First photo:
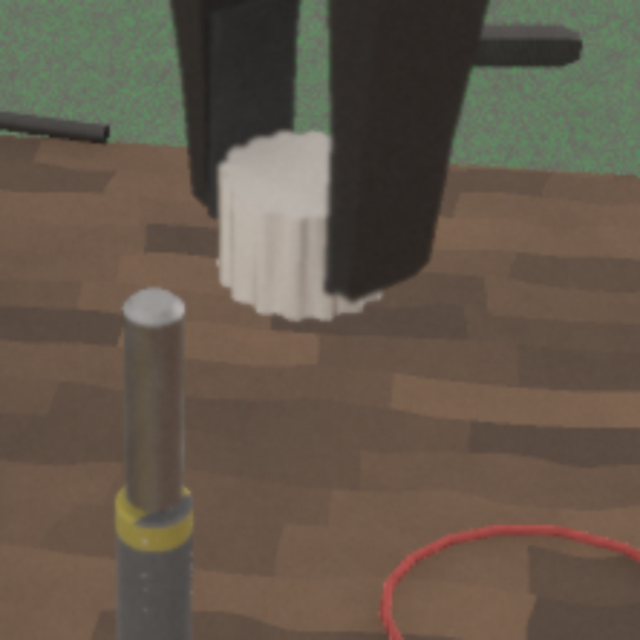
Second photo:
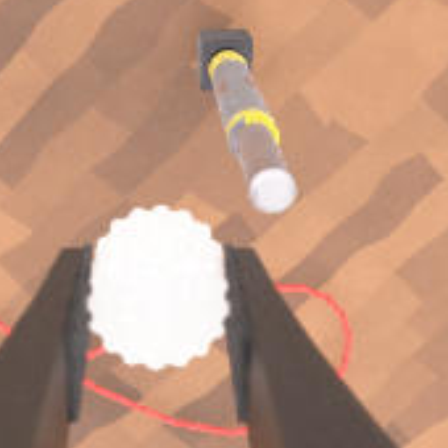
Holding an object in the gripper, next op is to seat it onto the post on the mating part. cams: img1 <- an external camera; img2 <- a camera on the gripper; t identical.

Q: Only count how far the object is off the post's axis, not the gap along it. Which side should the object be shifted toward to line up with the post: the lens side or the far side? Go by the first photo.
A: the far side
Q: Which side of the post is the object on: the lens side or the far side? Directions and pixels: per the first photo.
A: the lens side
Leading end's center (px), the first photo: [303, 271]
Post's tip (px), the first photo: [153, 300]
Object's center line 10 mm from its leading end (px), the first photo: [305, 203]
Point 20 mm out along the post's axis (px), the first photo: [153, 169]
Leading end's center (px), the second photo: [158, 266]
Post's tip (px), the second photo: [273, 193]
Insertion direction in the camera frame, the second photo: [0.00, -0.33, 0.94]
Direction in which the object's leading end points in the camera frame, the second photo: [0.01, -0.32, 0.95]
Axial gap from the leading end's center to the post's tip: 11.4 mm
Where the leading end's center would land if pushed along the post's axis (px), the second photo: [158, 239]
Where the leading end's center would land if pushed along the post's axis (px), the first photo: [300, 347]
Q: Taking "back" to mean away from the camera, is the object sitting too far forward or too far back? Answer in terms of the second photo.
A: too far back
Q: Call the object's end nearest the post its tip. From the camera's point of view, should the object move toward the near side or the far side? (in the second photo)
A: Toward the near side.
